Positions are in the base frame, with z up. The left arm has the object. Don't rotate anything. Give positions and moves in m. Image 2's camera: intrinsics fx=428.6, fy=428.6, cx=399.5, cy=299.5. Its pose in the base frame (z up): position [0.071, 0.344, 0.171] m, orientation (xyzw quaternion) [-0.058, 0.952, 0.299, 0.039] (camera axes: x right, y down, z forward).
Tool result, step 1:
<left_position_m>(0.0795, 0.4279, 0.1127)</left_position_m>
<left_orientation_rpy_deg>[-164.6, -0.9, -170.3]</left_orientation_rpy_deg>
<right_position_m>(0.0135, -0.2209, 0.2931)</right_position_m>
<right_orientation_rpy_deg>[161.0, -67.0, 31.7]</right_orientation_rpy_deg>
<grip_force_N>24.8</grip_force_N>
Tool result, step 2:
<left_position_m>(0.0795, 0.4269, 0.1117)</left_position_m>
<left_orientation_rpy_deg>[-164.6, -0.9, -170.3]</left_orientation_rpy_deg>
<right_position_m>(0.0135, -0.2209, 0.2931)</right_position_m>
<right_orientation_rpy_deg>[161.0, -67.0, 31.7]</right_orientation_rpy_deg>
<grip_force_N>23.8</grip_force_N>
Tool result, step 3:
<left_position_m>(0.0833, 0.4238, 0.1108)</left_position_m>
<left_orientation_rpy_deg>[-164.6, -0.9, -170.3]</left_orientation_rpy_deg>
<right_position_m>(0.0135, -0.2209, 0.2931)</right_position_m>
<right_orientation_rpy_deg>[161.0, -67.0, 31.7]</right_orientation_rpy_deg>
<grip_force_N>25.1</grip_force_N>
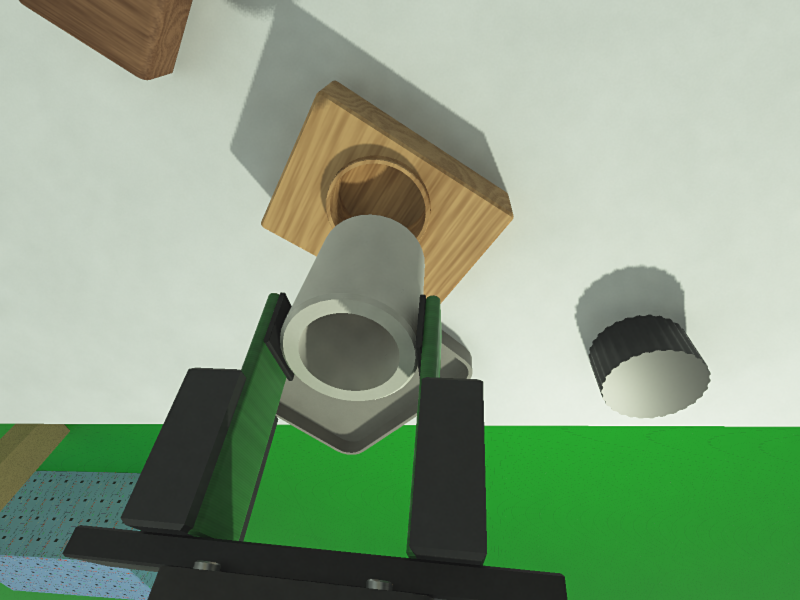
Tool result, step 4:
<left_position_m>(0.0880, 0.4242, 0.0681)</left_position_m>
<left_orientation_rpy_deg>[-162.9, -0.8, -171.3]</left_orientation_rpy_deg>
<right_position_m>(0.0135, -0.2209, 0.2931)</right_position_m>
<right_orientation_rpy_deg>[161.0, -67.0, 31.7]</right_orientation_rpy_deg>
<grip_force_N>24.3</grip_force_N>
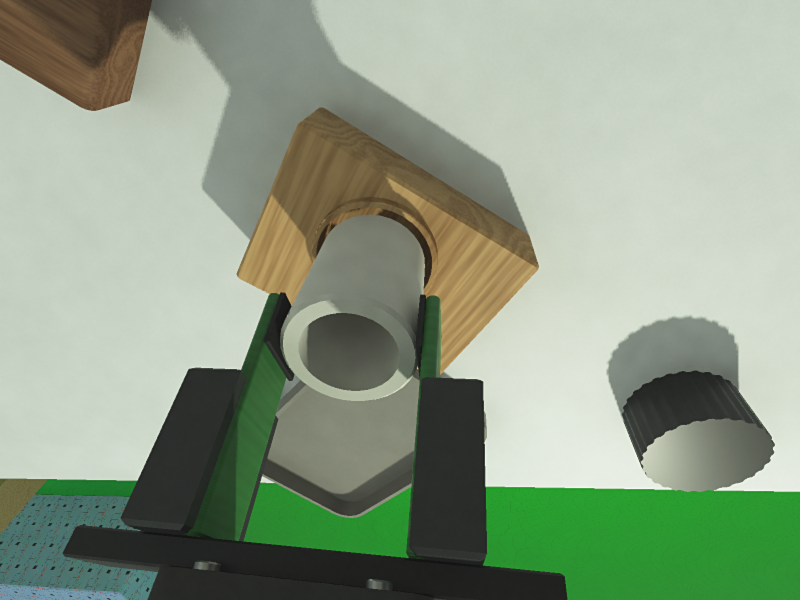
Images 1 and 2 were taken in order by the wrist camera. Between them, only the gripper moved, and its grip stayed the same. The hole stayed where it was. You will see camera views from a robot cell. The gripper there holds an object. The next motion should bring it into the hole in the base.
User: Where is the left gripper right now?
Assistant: (0.0880, 0.4242, 0.0681)

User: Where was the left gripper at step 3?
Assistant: (0.0833, 0.4238, 0.1108)

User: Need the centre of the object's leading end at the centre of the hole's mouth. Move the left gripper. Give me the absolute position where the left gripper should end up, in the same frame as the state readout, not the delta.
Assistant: (0.0879, 0.4248, 0.0662)

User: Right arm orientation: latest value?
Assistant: [161.0, -67.0, 31.7]
